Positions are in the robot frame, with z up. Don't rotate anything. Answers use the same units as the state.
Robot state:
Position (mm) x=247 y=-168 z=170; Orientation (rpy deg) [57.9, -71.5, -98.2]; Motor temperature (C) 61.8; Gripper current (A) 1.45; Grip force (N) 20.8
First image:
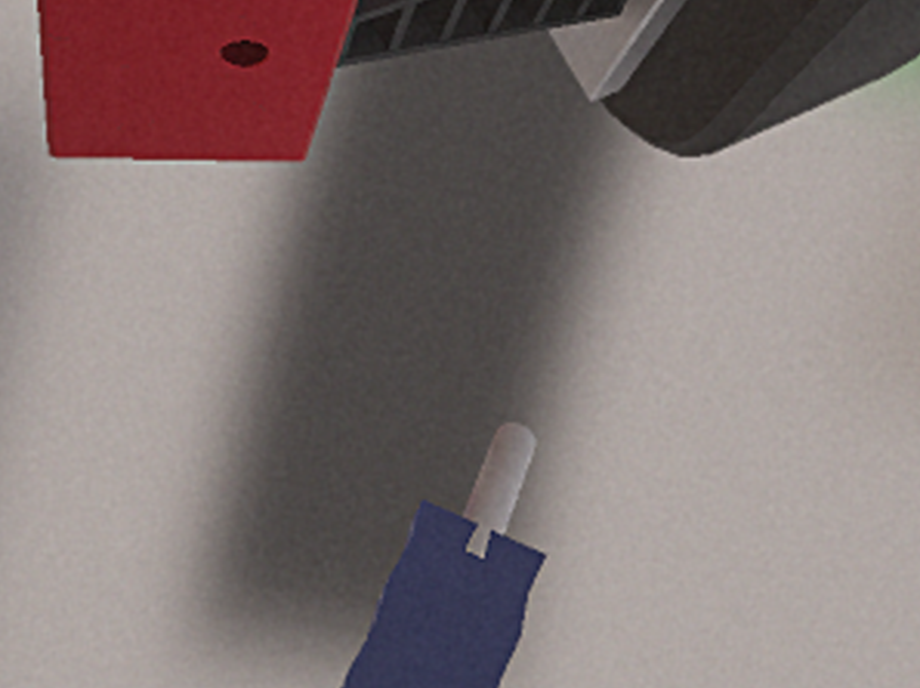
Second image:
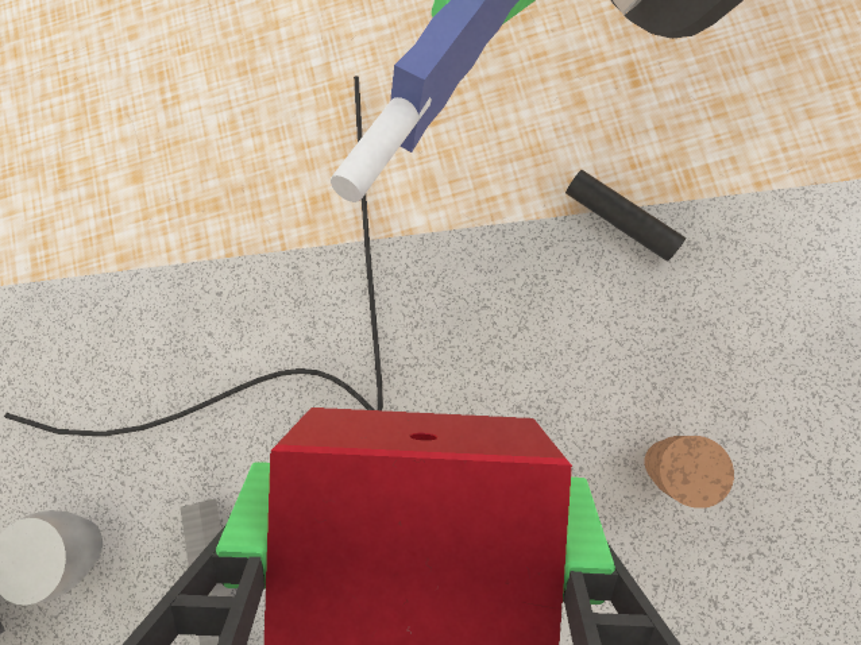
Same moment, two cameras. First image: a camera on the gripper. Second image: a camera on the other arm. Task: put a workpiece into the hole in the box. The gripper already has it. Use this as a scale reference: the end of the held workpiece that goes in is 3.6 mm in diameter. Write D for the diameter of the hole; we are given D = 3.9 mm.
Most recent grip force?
20.8 N
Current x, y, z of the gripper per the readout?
x=247 y=-168 z=170
